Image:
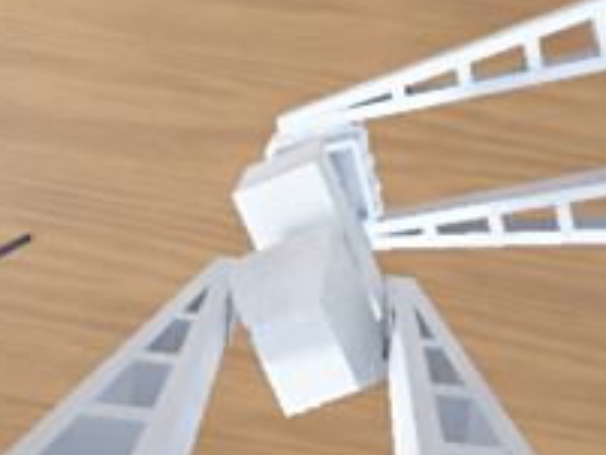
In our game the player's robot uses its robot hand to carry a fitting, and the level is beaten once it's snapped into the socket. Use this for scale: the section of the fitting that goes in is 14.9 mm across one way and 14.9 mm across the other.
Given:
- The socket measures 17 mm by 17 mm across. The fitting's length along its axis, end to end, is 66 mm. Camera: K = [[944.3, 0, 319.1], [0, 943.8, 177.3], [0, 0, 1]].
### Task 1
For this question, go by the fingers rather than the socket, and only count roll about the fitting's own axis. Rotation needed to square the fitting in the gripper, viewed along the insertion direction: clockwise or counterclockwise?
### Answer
Clockwise
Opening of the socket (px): [323, 192]
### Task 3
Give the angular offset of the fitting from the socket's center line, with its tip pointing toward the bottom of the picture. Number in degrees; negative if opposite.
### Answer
0
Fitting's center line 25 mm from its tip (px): [319, 264]
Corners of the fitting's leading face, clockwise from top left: [280, 207], [343, 181], [369, 243], [307, 267]
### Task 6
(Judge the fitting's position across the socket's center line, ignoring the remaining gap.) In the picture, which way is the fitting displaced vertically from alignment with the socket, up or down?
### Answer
Down
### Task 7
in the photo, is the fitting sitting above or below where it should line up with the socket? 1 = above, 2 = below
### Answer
2
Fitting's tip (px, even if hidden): [325, 225]
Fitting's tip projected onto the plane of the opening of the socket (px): [326, 205]
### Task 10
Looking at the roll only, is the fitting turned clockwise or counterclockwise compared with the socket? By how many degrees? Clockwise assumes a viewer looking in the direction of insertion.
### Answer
10° counterclockwise
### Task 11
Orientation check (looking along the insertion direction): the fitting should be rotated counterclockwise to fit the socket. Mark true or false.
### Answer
False
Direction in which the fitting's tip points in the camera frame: [0.05, -0.23, 0.97]
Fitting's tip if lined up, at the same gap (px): [322, 210]
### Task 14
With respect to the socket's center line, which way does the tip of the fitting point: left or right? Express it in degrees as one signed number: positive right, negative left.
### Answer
1
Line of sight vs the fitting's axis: 17°
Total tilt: 1°
